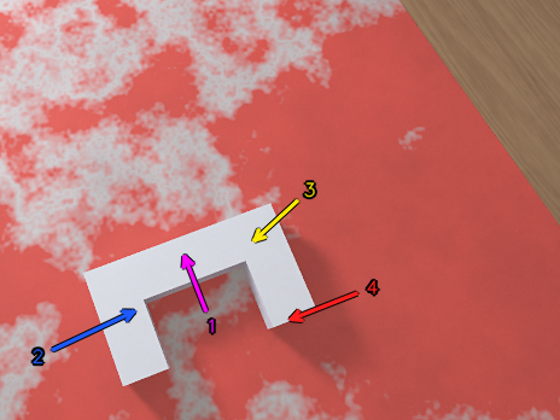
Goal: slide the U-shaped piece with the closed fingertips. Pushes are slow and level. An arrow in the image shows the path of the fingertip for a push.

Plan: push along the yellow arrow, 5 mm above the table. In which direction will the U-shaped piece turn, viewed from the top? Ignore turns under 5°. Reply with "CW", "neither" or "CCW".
neither
